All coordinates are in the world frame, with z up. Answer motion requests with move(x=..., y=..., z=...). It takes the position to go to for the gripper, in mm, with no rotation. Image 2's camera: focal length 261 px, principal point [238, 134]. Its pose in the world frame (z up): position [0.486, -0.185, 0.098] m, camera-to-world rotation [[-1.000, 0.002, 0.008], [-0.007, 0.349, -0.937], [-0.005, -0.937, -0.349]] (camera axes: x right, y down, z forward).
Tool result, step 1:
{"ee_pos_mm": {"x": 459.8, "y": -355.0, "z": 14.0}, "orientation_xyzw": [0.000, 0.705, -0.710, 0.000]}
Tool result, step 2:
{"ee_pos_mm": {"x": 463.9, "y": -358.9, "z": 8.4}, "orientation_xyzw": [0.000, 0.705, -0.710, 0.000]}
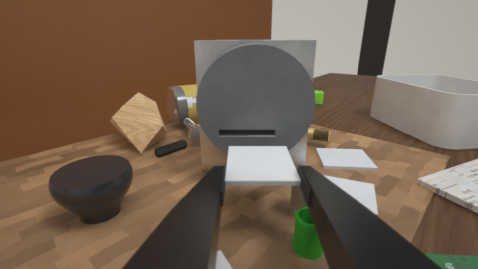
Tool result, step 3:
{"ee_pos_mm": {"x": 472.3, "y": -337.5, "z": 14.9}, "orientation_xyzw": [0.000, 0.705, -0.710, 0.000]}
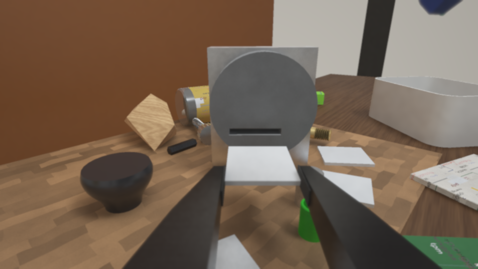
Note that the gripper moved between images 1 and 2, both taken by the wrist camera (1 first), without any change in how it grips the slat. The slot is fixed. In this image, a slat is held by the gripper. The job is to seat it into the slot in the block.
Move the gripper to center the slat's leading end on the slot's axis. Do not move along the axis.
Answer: move(x=472.3, y=-337.5, z=15.7)

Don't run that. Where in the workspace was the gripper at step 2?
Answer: {"x": 463.9, "y": -358.9, "z": 8.4}

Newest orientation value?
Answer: [0.000, 0.705, -0.710, 0.000]
